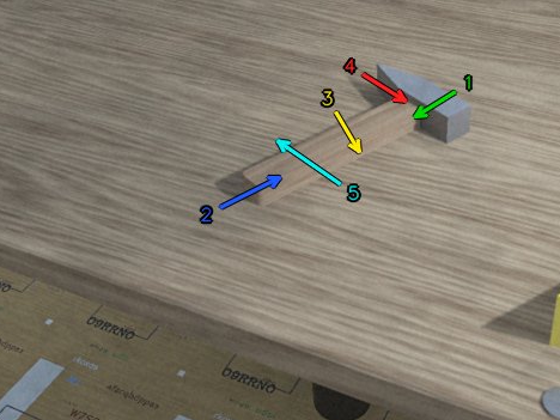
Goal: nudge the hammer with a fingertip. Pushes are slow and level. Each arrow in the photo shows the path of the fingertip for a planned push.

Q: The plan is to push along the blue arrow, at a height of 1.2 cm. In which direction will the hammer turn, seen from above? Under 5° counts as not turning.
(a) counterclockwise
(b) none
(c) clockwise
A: b
